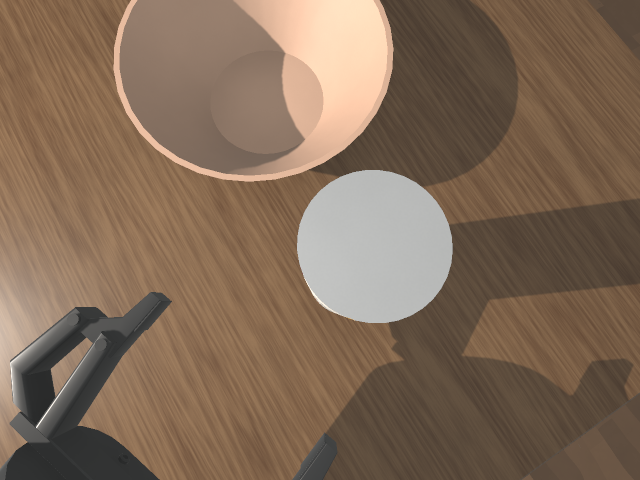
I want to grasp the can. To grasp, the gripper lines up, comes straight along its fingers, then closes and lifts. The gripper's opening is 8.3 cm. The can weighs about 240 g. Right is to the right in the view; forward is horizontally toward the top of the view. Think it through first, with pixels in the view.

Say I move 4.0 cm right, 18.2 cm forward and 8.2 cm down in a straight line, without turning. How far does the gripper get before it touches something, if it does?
Path of the gripper's tip: (243, 367) to (333, 80)
Height above the table: 10.4 cm to 2.2 cm
After 5.1 cm, a finger hits the can at (346, 316).
Answer: About 5.1 cm
